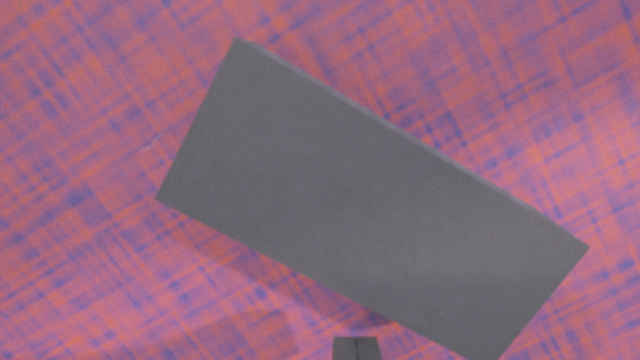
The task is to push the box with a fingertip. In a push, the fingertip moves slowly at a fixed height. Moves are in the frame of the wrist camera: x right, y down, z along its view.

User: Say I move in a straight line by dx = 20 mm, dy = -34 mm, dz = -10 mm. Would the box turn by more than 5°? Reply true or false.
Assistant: true
